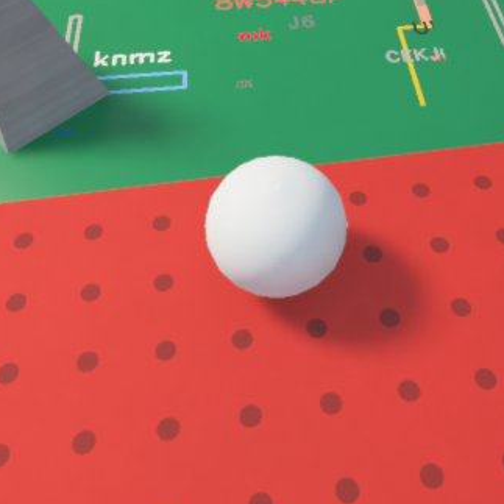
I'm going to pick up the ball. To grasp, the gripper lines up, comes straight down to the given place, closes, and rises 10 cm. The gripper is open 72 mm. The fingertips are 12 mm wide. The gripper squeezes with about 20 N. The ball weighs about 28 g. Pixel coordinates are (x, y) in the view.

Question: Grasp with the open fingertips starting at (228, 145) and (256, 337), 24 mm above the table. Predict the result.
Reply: It's held firmly, and lifts cleanly.
